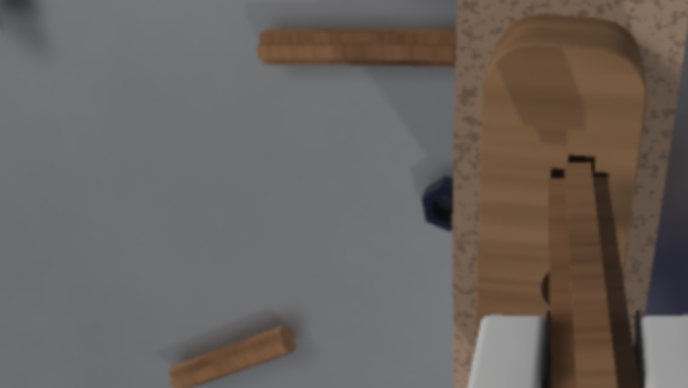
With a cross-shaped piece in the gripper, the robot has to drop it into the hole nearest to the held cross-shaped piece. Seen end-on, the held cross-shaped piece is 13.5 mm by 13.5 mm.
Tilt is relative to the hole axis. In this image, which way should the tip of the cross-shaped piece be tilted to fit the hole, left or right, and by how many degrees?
Right, 3.4 degrees
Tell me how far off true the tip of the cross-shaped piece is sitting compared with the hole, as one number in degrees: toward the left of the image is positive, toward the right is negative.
3.4°
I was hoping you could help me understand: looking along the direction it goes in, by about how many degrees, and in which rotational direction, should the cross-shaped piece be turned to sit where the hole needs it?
5.3° clockwise
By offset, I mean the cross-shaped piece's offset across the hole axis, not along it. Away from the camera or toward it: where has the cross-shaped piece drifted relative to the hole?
Toward it
